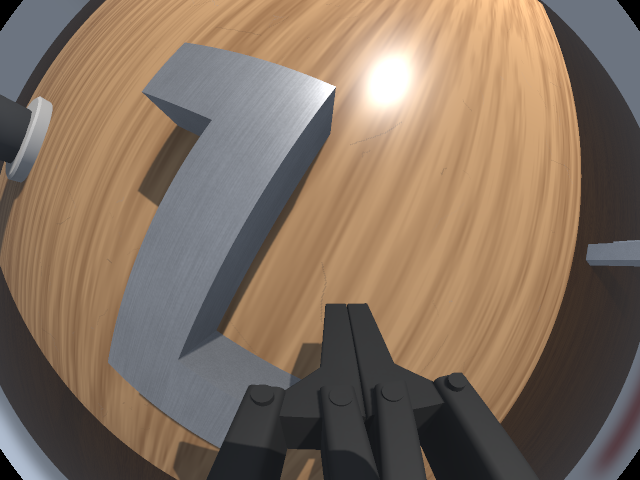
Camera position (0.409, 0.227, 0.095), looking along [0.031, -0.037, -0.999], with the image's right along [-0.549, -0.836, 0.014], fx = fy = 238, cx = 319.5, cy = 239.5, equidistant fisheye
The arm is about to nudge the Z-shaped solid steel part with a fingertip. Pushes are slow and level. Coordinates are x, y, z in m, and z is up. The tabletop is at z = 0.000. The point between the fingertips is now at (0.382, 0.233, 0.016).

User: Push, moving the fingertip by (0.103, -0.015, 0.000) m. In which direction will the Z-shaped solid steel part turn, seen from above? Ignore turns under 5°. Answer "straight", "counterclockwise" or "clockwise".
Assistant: counterclockwise

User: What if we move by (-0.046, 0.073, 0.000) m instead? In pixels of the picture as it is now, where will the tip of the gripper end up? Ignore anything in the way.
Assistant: (261, 466)
